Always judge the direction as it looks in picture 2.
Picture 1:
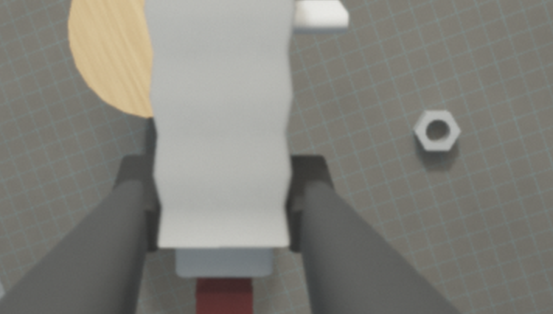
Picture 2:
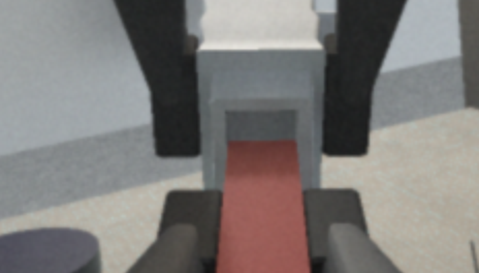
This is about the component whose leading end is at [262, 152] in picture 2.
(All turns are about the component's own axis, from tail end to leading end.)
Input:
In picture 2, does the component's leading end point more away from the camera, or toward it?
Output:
toward
